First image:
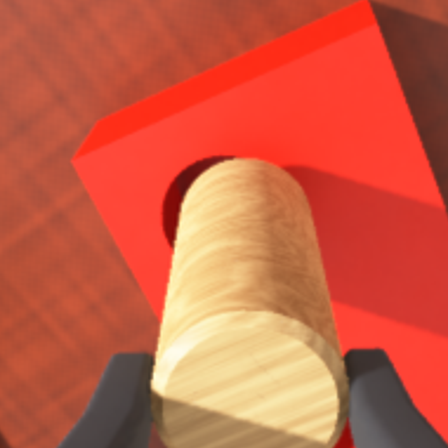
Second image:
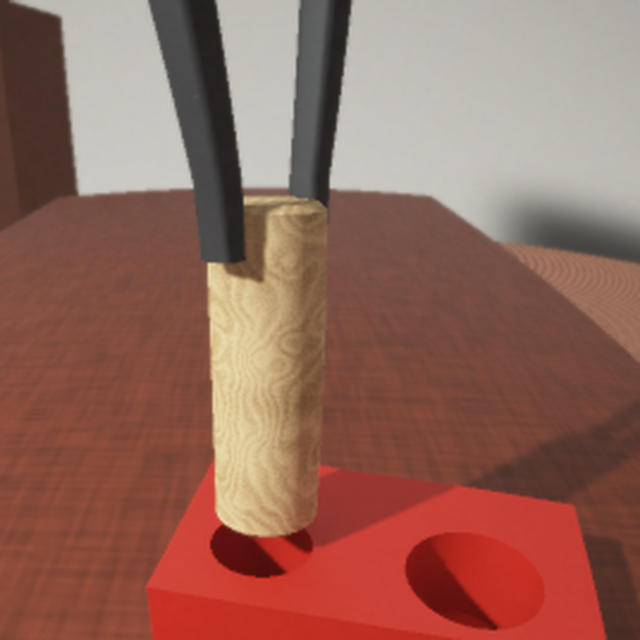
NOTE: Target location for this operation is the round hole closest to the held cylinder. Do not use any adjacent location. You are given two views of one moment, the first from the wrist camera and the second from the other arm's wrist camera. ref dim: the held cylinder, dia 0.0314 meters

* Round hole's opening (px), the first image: (226, 219)
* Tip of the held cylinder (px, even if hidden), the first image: (246, 221)
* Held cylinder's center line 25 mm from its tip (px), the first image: (247, 256)
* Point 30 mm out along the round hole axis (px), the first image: (217, 266)
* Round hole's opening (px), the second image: (261, 543)
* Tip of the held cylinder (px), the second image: (266, 513)
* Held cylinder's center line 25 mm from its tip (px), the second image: (267, 441)
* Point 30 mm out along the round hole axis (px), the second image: (263, 461)
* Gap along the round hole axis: 7.6 mm
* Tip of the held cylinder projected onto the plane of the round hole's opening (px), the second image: (265, 532)
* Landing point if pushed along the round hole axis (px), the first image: (247, 210)

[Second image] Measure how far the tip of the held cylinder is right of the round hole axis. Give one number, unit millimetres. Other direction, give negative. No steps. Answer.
1.3

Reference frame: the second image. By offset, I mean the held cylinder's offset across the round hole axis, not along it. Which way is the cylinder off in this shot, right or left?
It's off to the right.

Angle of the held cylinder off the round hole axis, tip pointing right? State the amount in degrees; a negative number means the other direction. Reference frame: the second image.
0

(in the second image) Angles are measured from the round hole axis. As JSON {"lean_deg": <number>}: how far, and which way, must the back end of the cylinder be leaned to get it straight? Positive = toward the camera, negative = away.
{"lean_deg": 4}

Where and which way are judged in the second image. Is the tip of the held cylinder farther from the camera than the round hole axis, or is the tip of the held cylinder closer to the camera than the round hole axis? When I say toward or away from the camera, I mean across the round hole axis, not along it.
Farther

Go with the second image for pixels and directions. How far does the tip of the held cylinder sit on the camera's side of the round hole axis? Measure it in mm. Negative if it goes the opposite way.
-5.7
